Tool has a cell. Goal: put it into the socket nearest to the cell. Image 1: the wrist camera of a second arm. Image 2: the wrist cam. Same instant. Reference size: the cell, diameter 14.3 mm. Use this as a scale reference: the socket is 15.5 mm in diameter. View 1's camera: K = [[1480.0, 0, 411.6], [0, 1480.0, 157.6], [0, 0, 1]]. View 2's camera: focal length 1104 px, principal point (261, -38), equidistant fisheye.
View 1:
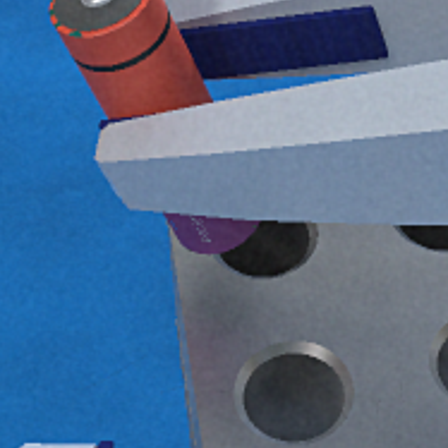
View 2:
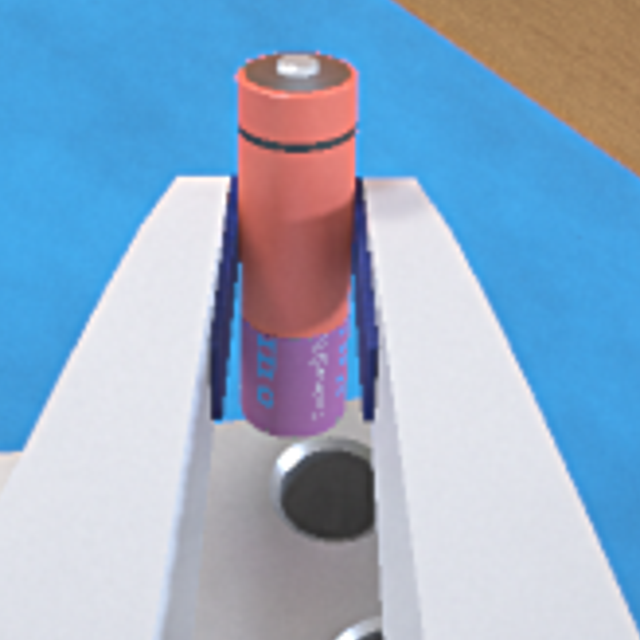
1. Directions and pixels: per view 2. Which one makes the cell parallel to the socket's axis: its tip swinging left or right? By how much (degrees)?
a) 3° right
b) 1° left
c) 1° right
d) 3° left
d
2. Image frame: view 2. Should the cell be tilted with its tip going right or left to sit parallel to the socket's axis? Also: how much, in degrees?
left, 3°
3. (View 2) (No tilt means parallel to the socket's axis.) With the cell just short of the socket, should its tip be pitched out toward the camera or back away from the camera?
Back away from the camera
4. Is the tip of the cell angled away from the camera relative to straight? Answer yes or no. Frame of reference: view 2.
no
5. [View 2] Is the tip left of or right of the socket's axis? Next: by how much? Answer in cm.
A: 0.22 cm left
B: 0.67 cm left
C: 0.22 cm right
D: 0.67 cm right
B
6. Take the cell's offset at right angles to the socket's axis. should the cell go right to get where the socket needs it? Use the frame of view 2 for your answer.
yes
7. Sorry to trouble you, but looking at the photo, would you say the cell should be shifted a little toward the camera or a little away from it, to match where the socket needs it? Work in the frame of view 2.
toward
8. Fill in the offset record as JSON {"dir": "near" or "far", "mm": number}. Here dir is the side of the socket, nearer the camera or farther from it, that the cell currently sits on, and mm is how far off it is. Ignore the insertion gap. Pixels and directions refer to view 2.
{"dir": "far", "mm": 5.5}
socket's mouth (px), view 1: (262, 233)
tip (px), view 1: (219, 218)
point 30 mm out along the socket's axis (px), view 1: (259, 113)
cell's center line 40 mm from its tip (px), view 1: (127, 46)
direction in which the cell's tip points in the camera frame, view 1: [0.21, 0.61, 0.76]
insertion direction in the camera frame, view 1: [-0.06, 0.64, 0.77]
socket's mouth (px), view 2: (333, 488)
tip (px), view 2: (293, 407)
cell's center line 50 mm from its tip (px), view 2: (297, 71)
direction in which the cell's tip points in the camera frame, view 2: [0.00, 0.96, 0.27]
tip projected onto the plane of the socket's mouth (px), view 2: (290, 453)
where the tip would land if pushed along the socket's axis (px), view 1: (221, 262)
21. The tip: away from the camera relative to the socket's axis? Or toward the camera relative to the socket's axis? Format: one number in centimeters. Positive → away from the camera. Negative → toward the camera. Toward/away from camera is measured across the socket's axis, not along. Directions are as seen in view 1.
-0.54
